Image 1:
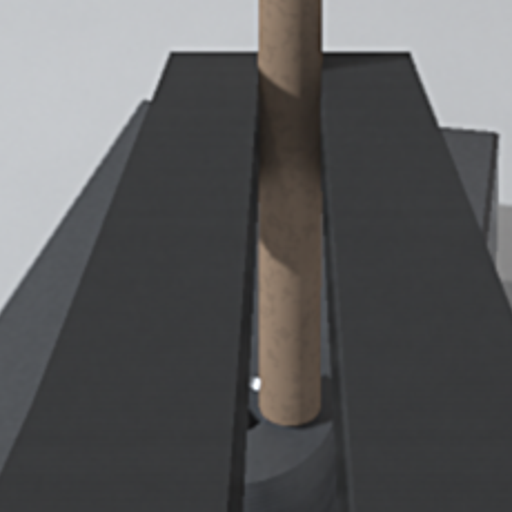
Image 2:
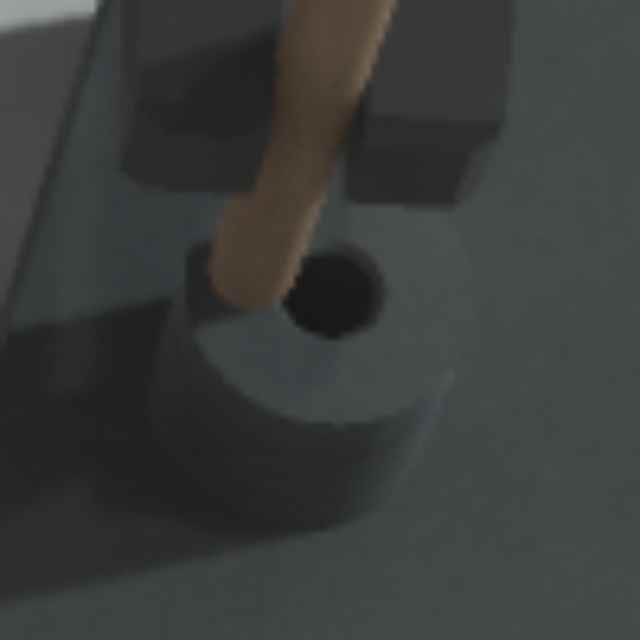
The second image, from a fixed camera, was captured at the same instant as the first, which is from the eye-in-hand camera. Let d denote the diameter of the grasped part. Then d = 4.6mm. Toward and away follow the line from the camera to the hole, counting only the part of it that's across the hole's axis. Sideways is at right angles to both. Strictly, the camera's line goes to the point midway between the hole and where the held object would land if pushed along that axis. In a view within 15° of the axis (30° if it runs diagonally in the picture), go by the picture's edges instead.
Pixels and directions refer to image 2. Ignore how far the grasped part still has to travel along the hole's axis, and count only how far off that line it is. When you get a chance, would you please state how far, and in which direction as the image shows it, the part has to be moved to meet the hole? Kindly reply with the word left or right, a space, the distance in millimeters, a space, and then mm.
right 4.2 mm

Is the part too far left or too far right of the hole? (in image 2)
left

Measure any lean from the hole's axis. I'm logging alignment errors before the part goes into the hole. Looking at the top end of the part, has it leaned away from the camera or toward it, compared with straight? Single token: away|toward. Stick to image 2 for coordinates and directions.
toward

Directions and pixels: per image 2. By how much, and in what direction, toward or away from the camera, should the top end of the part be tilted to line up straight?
7° away from the camera

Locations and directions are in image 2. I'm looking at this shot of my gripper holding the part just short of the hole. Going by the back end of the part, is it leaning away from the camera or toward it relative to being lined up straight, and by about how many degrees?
Toward the camera, 7°
